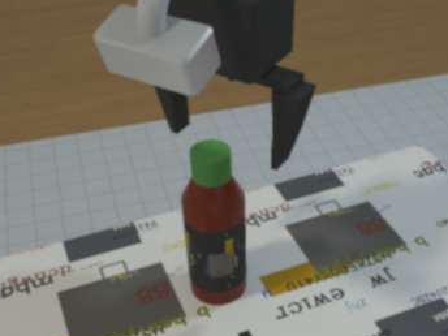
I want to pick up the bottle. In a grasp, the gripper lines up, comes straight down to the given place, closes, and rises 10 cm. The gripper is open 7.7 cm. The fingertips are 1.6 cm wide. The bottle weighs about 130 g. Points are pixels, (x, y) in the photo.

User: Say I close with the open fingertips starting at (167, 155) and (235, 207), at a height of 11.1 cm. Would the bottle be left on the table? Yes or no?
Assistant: No
